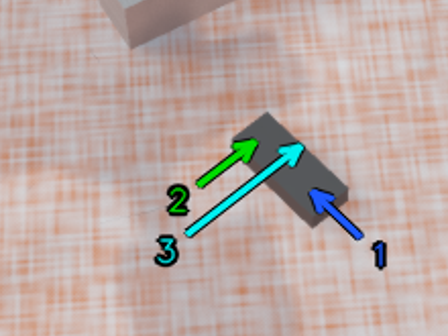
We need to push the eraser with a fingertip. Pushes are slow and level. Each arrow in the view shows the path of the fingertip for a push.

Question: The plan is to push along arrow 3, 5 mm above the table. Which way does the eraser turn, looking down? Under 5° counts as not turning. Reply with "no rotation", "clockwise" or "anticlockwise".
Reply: clockwise

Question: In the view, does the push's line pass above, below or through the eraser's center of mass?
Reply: Above it

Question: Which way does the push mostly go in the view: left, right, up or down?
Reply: right

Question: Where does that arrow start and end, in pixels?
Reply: From [188, 233] to [299, 147]
